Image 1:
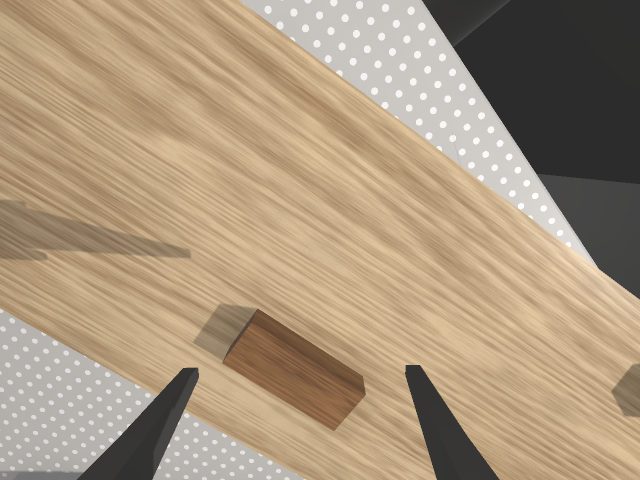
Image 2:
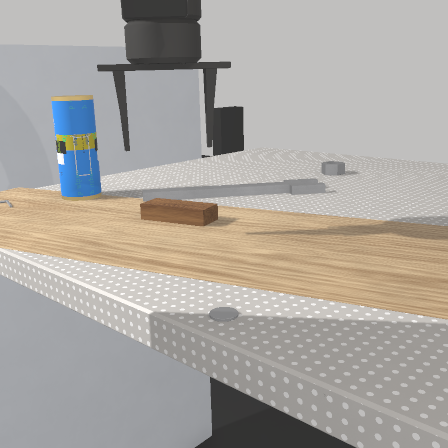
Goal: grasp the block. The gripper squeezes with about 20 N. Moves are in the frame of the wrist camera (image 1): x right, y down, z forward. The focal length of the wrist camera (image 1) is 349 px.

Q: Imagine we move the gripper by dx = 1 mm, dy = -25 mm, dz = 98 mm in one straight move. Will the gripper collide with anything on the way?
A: Yes

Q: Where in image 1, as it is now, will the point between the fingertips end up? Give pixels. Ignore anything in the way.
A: (311, 276)
